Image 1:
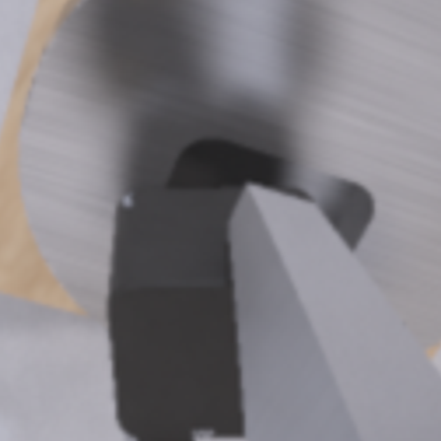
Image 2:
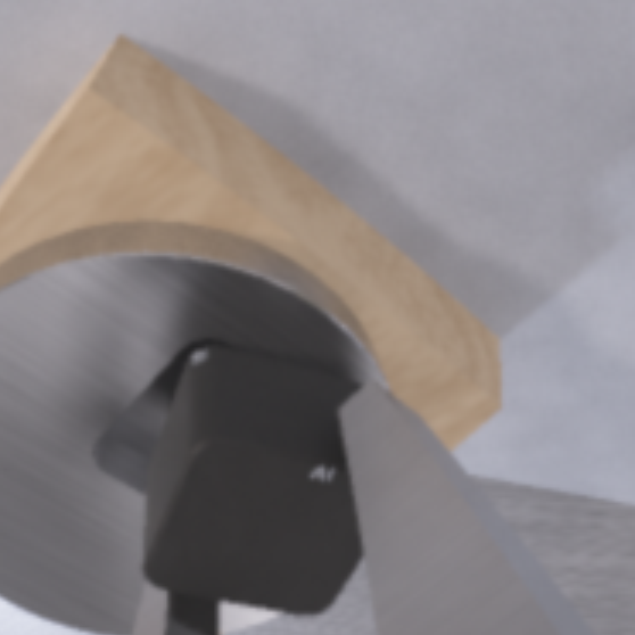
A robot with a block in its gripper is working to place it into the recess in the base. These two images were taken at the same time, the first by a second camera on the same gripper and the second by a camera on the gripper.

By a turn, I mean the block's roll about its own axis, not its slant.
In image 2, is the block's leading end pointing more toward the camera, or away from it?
Away

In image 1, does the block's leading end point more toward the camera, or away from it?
Away

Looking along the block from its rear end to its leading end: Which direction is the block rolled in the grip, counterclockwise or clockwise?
Counterclockwise
